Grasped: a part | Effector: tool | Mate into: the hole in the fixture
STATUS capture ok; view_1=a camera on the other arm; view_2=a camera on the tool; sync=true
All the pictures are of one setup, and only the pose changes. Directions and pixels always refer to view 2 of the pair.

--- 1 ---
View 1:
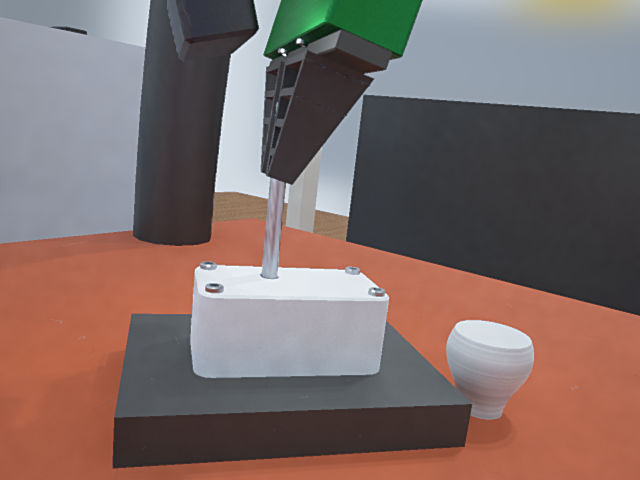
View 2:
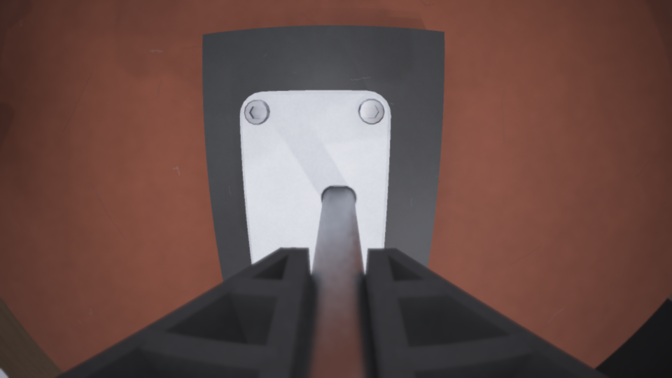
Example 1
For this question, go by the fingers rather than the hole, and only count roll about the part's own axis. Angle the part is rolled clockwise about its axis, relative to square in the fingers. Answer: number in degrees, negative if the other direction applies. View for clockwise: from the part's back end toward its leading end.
0
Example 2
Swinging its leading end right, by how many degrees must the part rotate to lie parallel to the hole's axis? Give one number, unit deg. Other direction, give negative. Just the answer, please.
0
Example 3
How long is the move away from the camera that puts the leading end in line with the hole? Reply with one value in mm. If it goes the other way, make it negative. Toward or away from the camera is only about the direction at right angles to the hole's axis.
0.0
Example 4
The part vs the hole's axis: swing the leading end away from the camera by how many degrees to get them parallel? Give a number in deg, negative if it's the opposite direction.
0

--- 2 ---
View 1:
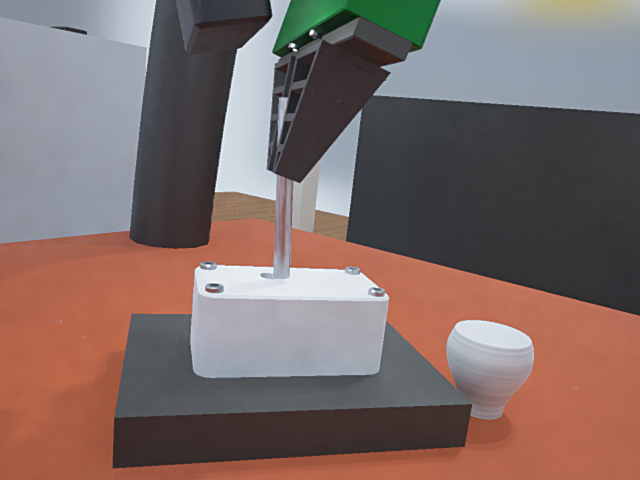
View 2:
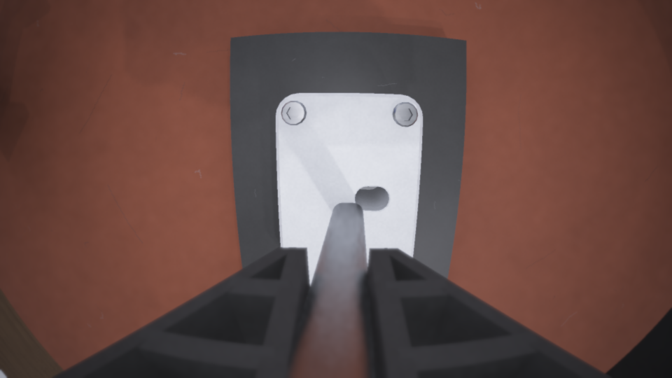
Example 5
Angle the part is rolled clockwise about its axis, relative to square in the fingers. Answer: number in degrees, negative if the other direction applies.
0
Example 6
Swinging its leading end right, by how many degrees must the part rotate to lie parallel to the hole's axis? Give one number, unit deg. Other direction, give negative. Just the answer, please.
-1
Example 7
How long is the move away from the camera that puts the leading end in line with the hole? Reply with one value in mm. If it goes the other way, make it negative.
-2.4
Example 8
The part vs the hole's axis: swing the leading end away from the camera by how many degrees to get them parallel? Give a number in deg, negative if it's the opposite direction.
-4

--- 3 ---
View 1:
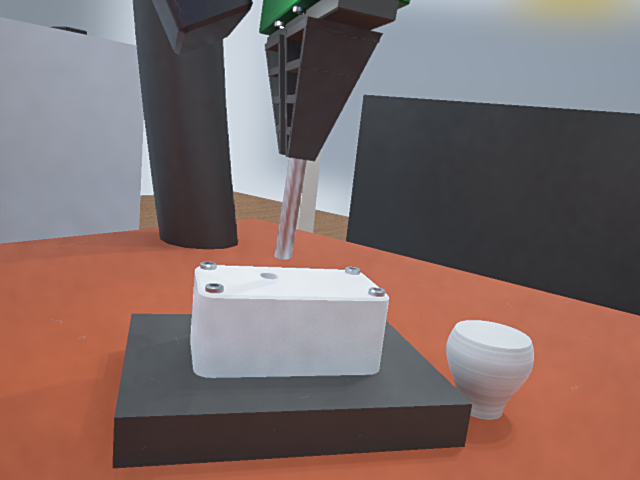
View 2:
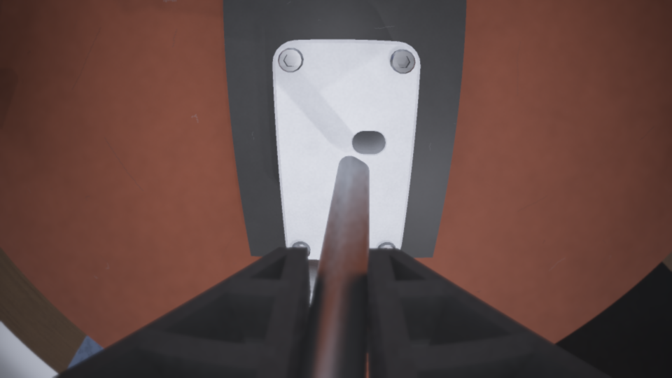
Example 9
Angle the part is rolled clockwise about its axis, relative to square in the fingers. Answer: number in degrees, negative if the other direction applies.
31
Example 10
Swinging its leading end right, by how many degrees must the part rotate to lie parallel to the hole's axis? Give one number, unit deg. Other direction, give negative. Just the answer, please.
-5
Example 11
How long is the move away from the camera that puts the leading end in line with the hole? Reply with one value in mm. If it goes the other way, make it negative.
-3.0
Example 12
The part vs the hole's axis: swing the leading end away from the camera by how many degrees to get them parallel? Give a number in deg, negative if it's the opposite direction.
1

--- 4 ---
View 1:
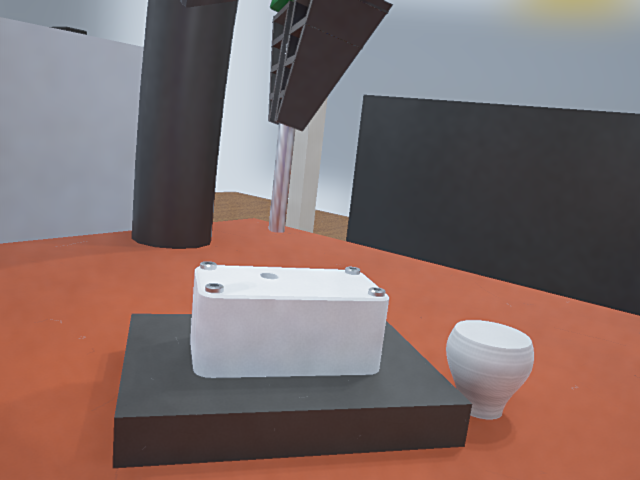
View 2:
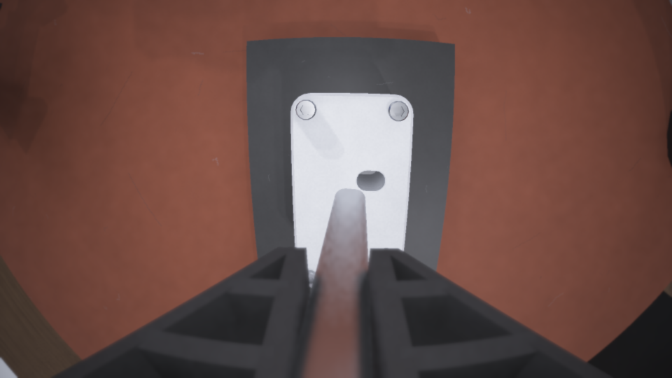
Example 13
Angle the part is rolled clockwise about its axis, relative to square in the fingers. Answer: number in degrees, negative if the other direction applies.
3
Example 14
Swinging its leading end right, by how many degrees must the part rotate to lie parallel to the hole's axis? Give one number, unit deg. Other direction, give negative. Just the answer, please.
-2
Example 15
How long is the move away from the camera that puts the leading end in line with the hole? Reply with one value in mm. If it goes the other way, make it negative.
1.7
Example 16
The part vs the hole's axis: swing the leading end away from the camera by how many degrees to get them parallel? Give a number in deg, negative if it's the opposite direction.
0

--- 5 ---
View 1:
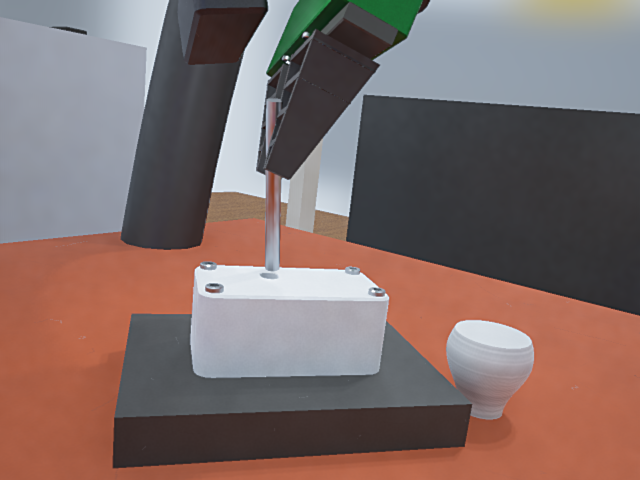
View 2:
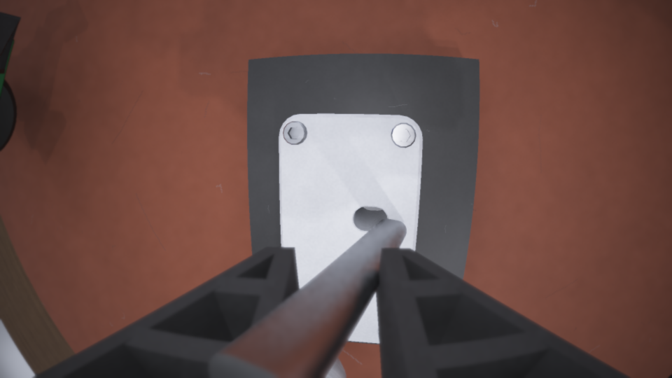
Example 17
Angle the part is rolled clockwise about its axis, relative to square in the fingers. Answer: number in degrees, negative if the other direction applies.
7
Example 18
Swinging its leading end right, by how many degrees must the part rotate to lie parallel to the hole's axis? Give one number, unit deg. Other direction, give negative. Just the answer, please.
-10
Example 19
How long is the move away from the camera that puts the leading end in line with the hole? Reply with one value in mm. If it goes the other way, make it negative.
-1.9
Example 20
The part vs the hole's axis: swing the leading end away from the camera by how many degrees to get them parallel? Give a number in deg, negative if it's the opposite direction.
-6
